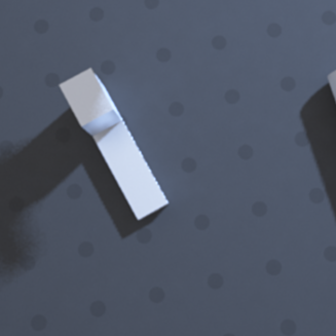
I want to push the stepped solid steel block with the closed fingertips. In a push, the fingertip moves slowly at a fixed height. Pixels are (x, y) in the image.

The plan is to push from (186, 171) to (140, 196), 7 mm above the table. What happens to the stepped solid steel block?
It slides, and turns clockwise by about 15° (seen from above).
